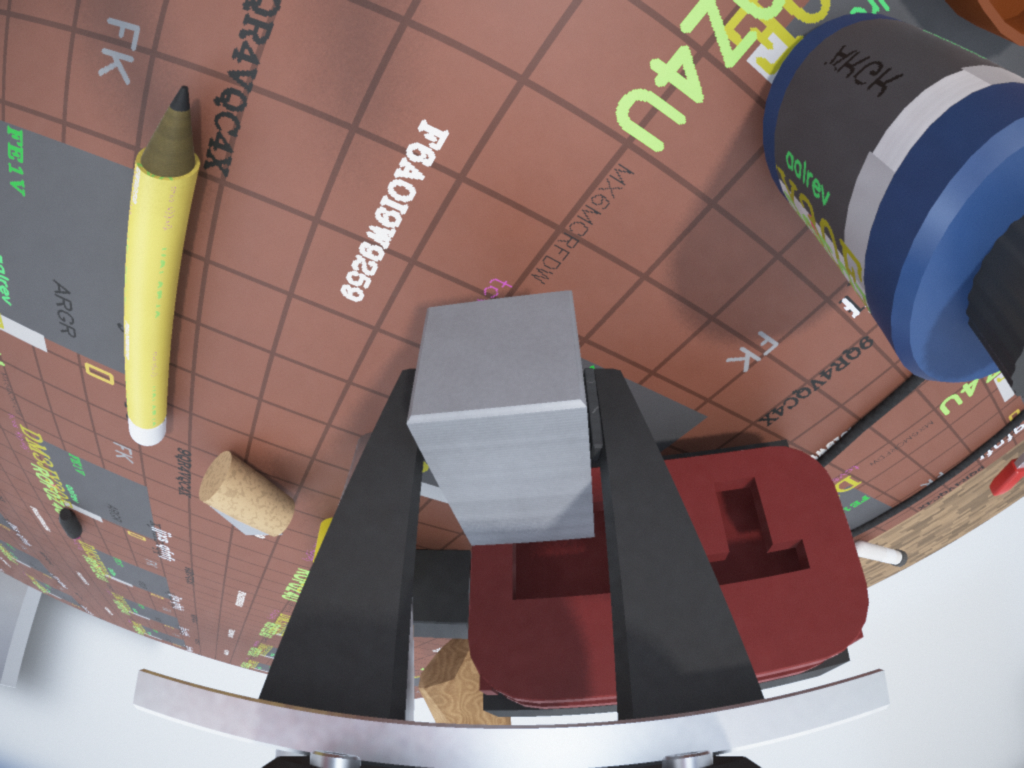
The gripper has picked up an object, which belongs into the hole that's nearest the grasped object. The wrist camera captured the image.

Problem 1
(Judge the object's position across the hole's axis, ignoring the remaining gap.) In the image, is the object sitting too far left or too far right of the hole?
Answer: Left
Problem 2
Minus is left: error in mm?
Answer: -4.2 mm
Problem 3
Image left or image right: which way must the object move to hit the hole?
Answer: Image right
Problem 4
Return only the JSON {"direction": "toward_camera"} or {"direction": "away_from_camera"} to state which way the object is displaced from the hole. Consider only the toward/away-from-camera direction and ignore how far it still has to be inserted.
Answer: {"direction": "away_from_camera"}
